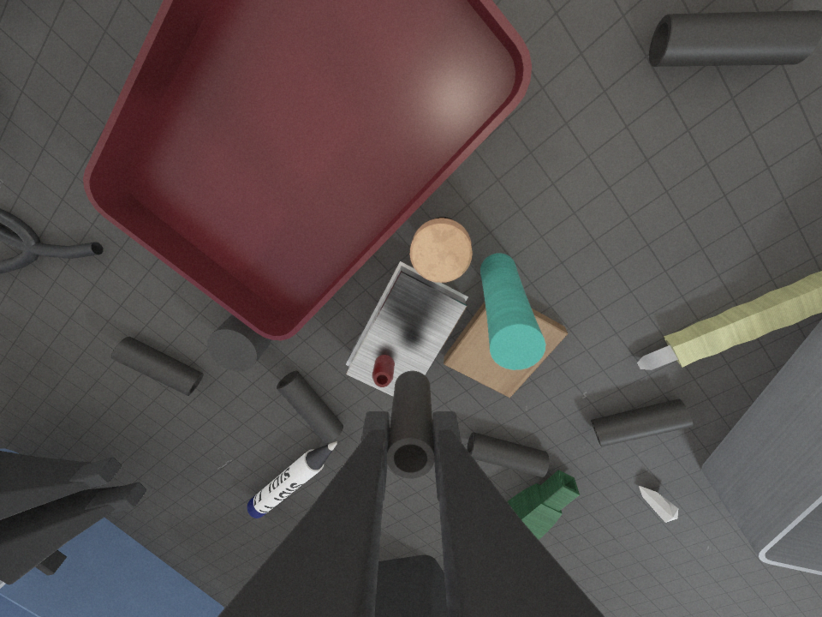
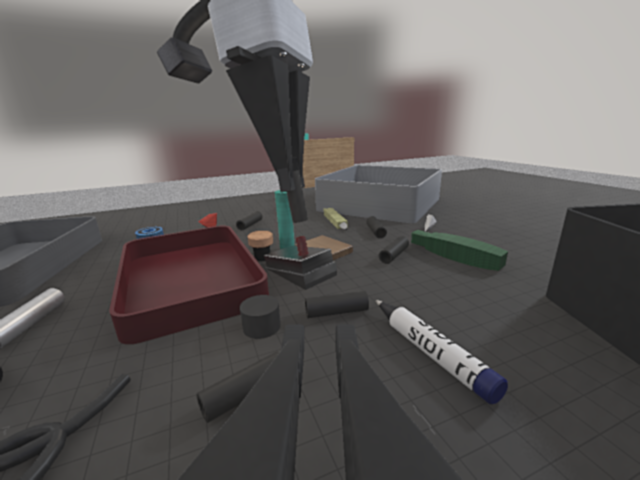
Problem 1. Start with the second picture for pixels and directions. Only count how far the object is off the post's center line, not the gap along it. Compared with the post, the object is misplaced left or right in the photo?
Right

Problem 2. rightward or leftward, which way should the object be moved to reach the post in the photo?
leftward

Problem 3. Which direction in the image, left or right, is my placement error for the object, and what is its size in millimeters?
Right, 2.8 mm

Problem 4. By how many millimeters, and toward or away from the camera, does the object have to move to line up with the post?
13.3 mm toward the camera.

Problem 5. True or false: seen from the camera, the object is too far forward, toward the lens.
False
